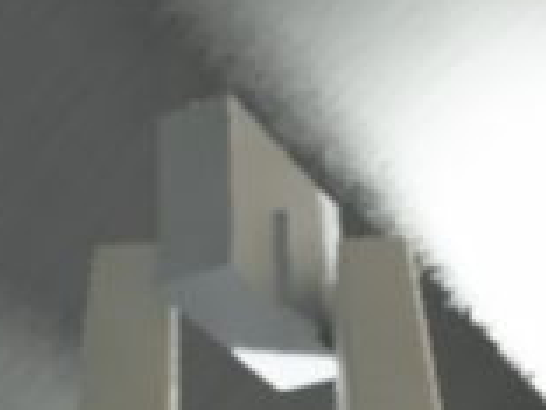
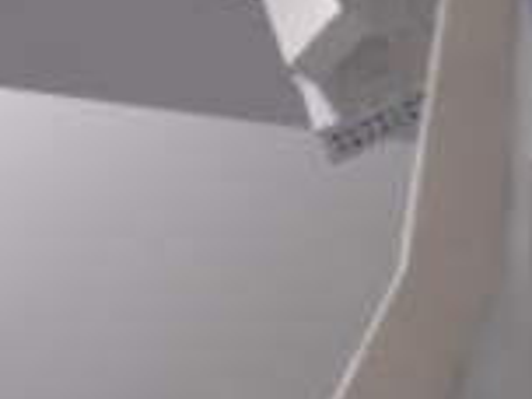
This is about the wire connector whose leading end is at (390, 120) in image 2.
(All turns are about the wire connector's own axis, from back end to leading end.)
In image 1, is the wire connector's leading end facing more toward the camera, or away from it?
Away

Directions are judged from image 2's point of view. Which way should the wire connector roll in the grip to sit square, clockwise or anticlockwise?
Anticlockwise

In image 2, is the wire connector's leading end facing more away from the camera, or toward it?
Toward

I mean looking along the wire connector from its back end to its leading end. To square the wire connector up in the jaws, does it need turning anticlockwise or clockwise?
Clockwise

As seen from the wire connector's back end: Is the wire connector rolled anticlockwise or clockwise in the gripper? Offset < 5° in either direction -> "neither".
Anticlockwise

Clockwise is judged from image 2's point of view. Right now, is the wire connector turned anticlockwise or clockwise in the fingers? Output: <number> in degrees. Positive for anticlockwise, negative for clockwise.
-27.6
